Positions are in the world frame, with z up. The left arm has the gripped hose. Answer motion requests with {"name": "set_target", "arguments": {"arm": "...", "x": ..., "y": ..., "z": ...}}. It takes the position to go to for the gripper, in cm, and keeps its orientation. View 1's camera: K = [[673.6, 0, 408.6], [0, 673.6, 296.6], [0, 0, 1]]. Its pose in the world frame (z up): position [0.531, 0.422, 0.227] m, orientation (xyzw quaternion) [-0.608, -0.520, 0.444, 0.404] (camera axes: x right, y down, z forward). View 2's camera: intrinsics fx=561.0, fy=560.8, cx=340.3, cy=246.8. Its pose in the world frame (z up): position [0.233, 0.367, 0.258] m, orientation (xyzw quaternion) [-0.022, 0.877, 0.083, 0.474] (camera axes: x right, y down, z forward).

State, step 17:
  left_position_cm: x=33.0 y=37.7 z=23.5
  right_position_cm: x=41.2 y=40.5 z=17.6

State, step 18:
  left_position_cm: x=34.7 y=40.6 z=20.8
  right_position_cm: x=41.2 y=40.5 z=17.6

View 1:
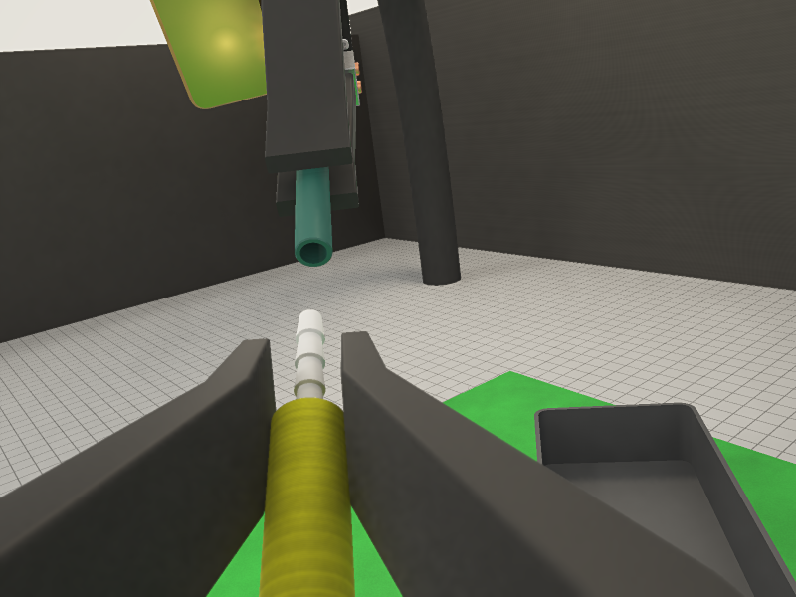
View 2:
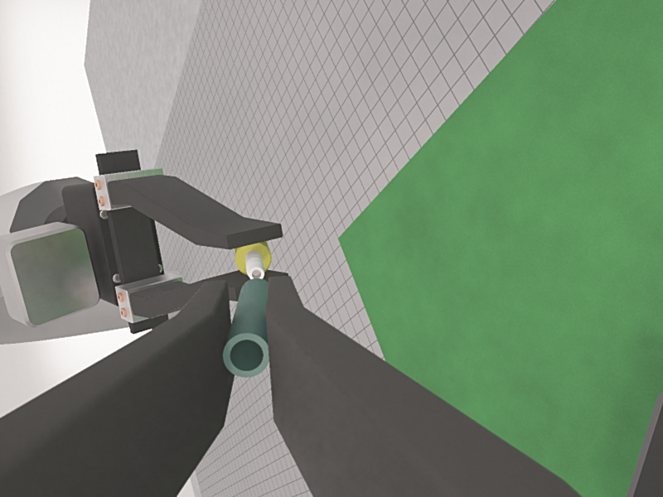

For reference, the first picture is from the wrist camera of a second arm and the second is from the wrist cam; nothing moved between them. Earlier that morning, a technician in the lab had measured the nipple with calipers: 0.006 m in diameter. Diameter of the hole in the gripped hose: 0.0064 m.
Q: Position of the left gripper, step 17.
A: x=33.0 y=37.7 z=23.5
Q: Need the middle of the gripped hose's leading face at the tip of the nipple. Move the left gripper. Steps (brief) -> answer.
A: Now at x=34.7 y=40.6 z=20.8
Move by x=2.1 y=-0.1 z=-1.0
x: 34.7 + 2.1 = 36.8
y: 40.6 - 0.1 = 40.5
z: 20.8 - 1.0 = 19.8
Answer: {"name": "set_target", "arguments": {"arm": "left", "x": 36.8, "y": 40.5, "z": 19.8}}
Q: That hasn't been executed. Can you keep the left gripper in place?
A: {"name": "set_target", "arguments": {"arm": "left", "x": 34.7, "y": 40.6, "z": 20.8}}
